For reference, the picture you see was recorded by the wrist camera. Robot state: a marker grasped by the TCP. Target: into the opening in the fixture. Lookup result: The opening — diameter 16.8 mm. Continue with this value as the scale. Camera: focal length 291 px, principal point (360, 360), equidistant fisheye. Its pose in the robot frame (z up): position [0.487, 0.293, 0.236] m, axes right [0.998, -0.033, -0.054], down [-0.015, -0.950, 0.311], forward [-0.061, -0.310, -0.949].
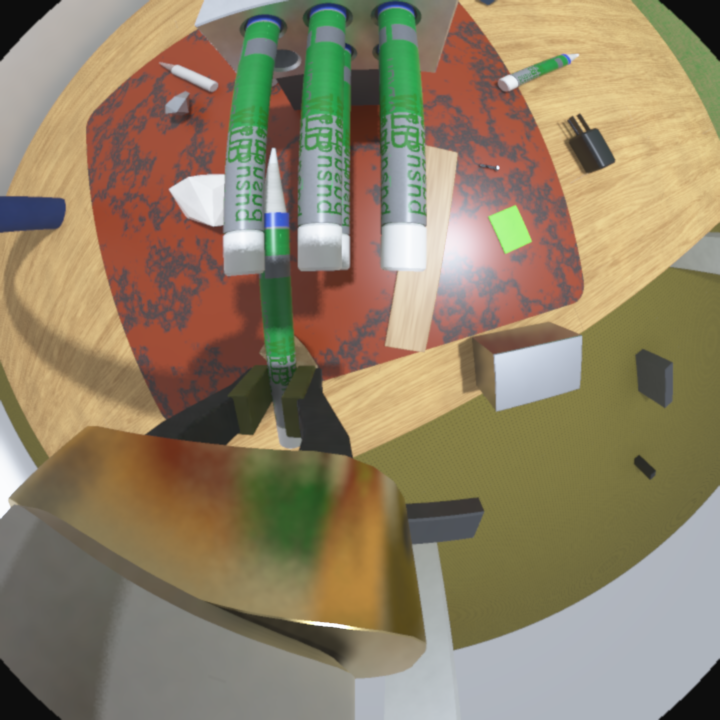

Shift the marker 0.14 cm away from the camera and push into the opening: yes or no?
No. That move goes the wrong way. Tilt the marker's rear end 2.5° toward the camera, pivoting on its leading end. Shift the marker 0.14 cm toward the camera. Then push it straight in.
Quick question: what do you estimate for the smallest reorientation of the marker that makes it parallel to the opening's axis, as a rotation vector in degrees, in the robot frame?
[-3, 0, 0]
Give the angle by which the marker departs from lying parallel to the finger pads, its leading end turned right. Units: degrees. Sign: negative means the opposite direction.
-0.2
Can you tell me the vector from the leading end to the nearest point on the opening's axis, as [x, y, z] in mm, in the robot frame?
[0.0, 0.0, 1.6]
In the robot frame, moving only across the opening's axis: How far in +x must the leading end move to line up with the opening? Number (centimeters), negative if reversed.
0.00
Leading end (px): (273, 148)
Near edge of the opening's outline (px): (282, 51)
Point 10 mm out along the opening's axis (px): (279, 74)
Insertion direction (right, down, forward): [0.00, -0.95, -0.31]
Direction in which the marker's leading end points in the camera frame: [0.00, -0.93, -0.36]
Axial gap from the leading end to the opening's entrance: 5.34 cm
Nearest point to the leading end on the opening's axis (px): (272, 147)
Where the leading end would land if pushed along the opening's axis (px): (281, 62)
